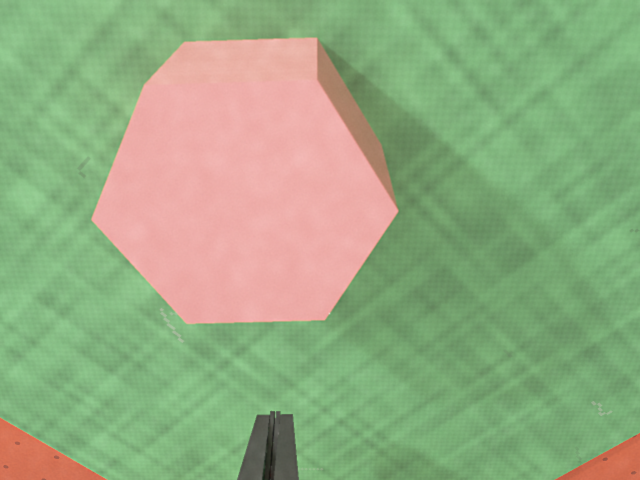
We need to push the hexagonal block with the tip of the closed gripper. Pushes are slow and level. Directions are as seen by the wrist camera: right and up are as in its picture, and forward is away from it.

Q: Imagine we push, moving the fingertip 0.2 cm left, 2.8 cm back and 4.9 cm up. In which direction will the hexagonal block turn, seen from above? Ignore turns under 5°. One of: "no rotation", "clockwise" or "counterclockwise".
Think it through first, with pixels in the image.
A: The push goes from [276, 432] to [254, 214].
In the image, it goes mostly up.
The center of mass is at [253, 177]. Projected to the push's height, it's at [252, 181].
The push's line passes through the center of mass.
Pushing up, through the center of mass, slides it with almost no turn.
Answer: no rotation
